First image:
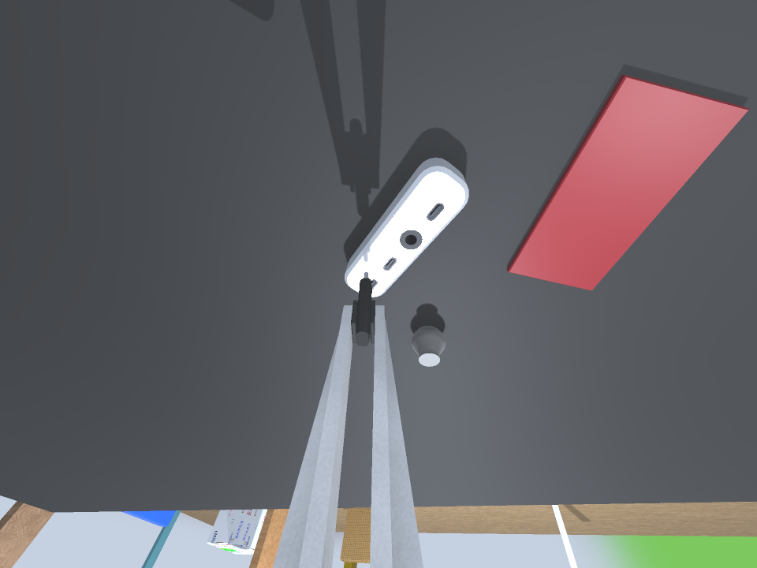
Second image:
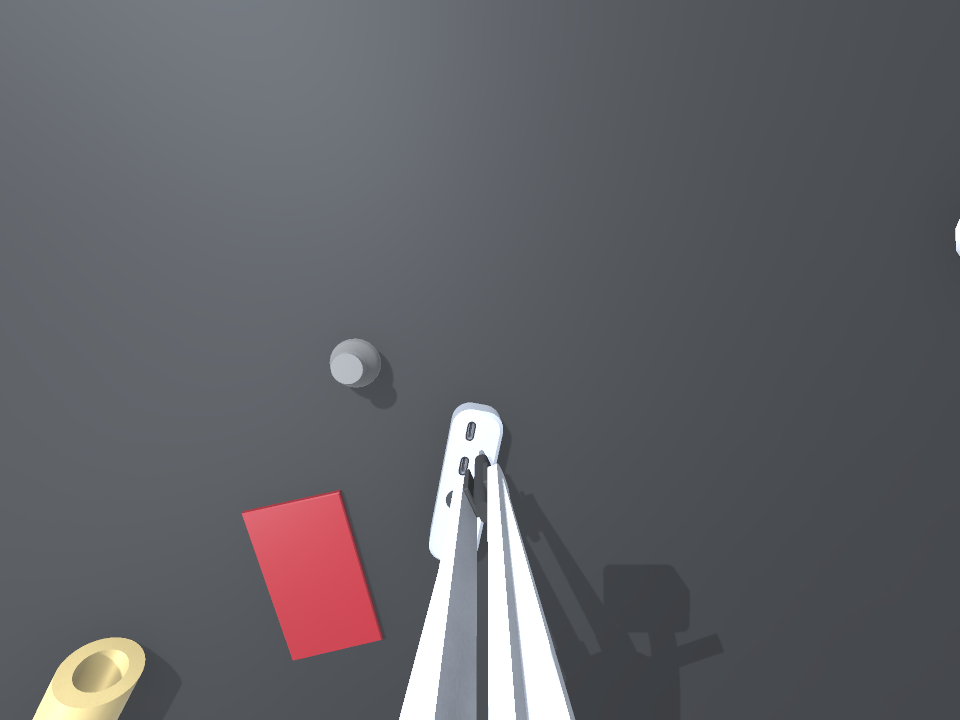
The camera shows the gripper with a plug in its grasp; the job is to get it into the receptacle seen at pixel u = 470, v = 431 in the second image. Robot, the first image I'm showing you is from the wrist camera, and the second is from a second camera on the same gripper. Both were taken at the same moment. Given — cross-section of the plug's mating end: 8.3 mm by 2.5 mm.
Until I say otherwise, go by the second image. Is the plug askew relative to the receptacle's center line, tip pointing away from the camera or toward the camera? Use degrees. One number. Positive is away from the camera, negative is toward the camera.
-2
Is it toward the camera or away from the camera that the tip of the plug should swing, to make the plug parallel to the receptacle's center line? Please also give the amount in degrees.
away, 2°
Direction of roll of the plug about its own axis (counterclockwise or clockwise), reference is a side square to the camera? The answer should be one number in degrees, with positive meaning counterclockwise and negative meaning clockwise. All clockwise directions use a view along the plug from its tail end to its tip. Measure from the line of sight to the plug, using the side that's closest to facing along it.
22
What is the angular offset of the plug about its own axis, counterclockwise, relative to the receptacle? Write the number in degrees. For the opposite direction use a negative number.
34
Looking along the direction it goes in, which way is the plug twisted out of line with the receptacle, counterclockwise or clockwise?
It's twisted 34° counterclockwise out of line.
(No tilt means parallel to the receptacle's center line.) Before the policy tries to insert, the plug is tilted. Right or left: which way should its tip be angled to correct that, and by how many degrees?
Left, 5 degrees
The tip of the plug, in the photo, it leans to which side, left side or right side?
right
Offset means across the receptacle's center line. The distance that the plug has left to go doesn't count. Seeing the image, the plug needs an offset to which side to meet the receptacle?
The left
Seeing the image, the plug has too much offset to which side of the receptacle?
The right
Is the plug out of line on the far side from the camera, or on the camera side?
On the far side from the camera, 11.0 mm.
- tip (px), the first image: (366, 278)
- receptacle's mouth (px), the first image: (371, 285)
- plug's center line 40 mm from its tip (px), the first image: (363, 332)
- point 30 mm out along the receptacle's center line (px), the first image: (364, 322)
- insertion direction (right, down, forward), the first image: [0.09, -0.62, 0.78]
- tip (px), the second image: (483, 457)
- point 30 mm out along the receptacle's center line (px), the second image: (473, 455)
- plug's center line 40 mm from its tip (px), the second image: (484, 506)
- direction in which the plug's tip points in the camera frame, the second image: [0.00, -0.22, 0.97]
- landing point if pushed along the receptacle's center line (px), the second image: (482, 450)
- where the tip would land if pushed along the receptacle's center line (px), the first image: (368, 268)
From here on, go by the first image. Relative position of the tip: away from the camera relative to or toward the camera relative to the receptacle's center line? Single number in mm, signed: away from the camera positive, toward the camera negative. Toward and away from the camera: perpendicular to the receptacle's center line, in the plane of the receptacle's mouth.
-11.3
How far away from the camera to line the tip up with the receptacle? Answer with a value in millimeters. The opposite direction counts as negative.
11.3
